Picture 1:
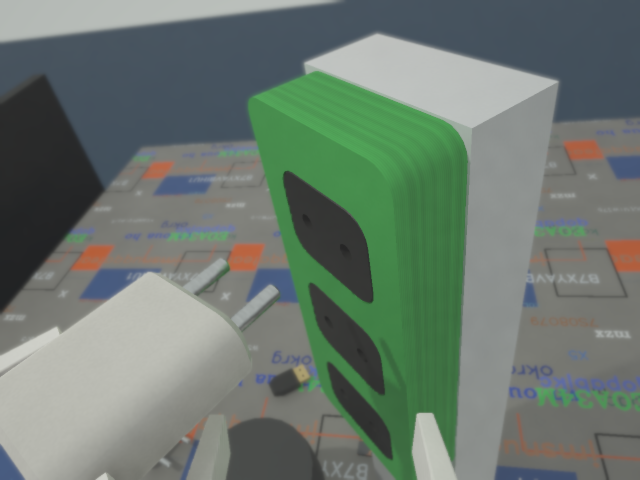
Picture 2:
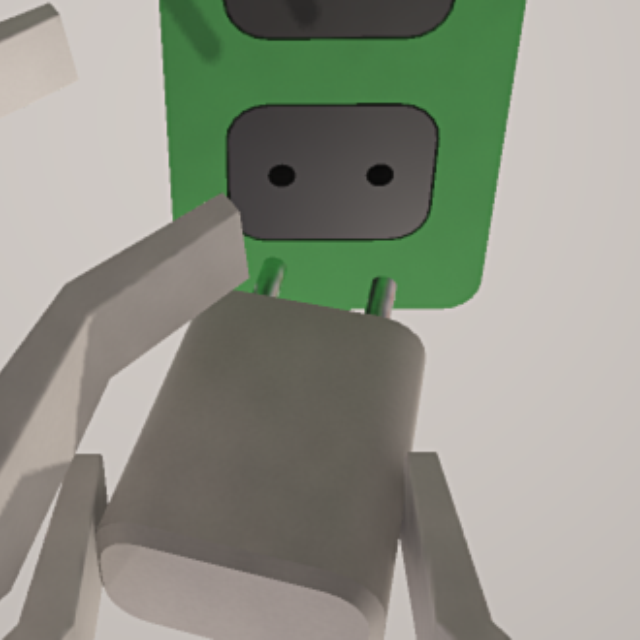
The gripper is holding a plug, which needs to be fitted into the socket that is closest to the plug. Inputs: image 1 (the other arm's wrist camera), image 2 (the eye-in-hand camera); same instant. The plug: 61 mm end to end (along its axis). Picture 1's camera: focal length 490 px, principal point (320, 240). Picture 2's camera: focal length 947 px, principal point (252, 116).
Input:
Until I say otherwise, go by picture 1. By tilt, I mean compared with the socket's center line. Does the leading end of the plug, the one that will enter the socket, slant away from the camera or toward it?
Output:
away

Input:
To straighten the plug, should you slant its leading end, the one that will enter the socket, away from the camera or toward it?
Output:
toward

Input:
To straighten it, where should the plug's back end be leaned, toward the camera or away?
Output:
It should be leaned away from the camera.

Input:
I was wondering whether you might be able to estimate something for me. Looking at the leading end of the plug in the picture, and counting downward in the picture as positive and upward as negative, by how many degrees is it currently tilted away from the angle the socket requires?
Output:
-10°

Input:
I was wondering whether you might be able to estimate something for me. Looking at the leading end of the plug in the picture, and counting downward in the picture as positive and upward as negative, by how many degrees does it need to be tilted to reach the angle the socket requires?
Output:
+10°

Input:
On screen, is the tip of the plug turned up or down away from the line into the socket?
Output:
up

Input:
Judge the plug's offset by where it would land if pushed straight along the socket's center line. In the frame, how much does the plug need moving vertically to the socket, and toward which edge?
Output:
0.8 mm, toward the bottom edge

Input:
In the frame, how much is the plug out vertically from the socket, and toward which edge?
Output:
0.8 mm, toward the top edge

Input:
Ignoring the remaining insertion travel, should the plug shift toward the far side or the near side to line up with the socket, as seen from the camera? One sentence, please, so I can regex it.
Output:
It should shift toward the far side.

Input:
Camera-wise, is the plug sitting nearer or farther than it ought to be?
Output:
nearer
